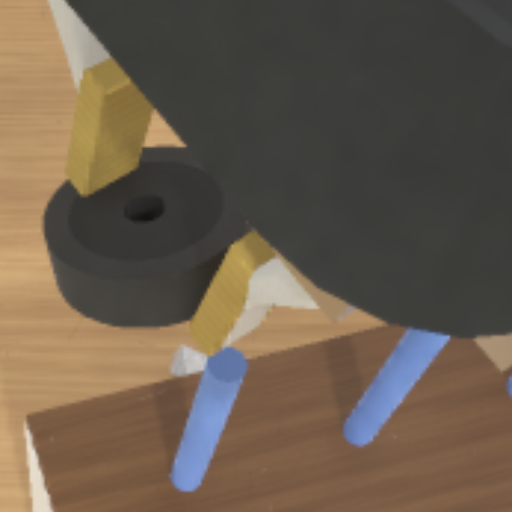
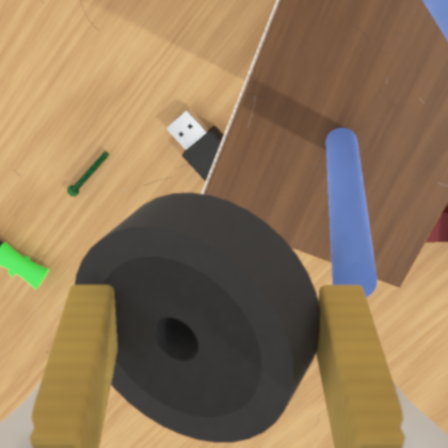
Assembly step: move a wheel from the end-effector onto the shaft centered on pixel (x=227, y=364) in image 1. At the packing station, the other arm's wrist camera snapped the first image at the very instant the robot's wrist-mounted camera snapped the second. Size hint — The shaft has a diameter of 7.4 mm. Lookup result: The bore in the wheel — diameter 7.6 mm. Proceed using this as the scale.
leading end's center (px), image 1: [153, 260]
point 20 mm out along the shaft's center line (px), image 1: [247, 309]
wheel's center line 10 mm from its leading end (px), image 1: [146, 218]
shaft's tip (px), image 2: [354, 281]
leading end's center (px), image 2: [213, 294]
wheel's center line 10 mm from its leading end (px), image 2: [183, 330]
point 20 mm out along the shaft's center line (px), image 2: [362, 362]
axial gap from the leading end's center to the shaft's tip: 6 mm
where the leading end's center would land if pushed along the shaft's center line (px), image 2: [218, 273]
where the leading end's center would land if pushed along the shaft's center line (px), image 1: [150, 278]

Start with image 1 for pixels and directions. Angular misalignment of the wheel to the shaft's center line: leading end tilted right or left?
right

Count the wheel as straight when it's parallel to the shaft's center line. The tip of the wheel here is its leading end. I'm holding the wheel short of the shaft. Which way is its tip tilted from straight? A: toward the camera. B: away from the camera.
A

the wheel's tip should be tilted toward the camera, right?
no

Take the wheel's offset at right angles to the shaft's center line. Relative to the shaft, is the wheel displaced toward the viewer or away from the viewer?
Away from the viewer
